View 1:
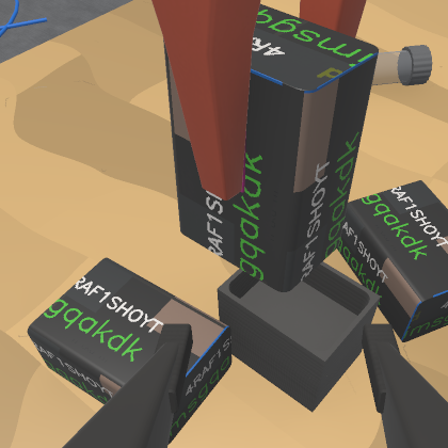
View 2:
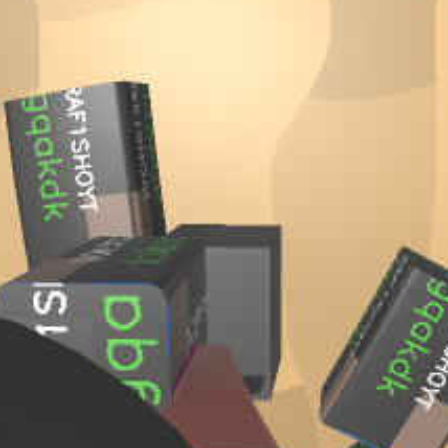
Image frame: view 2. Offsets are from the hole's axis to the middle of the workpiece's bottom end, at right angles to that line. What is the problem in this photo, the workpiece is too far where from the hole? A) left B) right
A

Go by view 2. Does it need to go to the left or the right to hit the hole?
right

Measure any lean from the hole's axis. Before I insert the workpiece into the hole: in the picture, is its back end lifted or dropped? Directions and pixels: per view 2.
Lifted

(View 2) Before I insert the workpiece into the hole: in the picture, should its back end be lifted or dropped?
Dropped

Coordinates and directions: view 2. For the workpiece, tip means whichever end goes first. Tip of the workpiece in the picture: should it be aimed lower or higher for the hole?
higher

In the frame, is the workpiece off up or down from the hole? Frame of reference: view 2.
up

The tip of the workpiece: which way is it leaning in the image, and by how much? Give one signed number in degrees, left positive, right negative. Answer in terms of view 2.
6°

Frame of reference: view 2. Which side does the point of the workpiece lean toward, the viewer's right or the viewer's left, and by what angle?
The viewer's left, 6°

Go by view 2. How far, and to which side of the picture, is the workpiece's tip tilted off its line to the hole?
6° to the left
